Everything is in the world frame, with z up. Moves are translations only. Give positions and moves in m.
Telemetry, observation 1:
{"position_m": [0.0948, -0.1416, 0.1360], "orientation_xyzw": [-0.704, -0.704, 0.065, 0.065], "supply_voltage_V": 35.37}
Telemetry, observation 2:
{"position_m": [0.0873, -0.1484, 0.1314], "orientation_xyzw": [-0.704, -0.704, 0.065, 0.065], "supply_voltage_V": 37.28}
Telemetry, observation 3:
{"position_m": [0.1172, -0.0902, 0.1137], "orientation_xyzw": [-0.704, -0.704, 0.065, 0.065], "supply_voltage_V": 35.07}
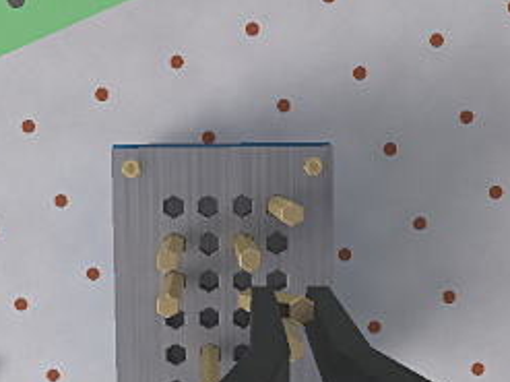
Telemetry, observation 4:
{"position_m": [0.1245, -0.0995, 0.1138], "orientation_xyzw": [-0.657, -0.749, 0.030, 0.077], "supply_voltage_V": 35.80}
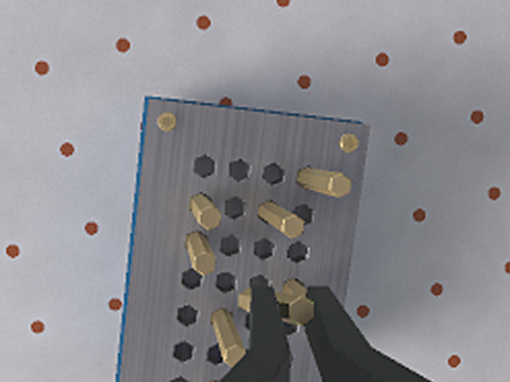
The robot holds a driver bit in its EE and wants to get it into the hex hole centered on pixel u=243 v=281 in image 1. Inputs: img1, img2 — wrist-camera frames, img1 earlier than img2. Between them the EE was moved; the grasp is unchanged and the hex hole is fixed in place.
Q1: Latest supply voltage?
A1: 35.80 V

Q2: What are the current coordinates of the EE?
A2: [0.1245, -0.0995, 0.1138]

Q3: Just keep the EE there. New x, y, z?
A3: [0.1245, -0.0995, 0.1138]
